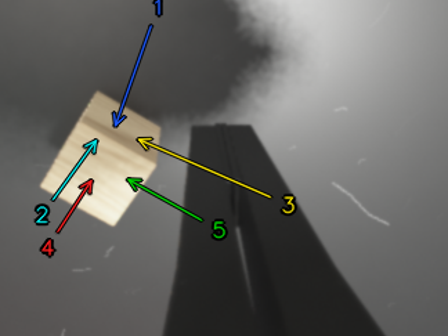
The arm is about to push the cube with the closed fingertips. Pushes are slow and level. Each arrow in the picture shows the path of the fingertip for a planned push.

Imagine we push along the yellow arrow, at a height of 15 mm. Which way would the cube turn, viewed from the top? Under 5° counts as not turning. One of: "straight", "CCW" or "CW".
CCW
